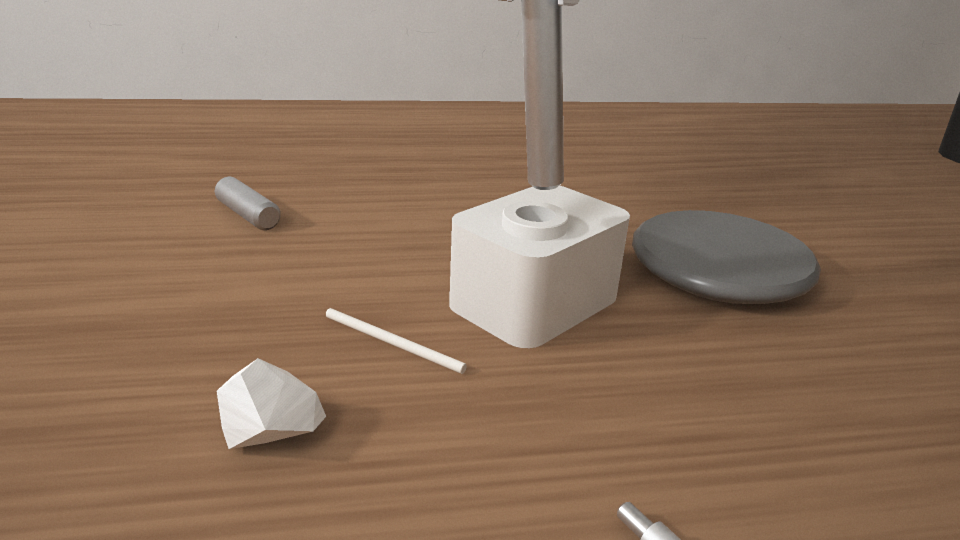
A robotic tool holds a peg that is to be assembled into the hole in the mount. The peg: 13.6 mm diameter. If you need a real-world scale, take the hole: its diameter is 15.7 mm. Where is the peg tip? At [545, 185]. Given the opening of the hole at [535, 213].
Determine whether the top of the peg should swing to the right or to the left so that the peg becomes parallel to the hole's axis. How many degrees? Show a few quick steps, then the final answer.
Lower end at [545, 185]
50 mm back along its center line: [542, 49]
If it were straight, that would be at [559, 50]
The difference has a component of 17.0 px to the left
At about 2.9 px/mm, that's 17.0 / 2.9 = 5.9 mm
Its top leans asin(5.9 / 50) = 7° that way, so its lower end points to the right
Answer: right, 7°
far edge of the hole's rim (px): [536, 205]
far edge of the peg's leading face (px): [546, 181]
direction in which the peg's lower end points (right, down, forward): [0.07, 0.89, 0.45]
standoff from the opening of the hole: 12.4 mm
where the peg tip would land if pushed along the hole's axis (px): [542, 215]
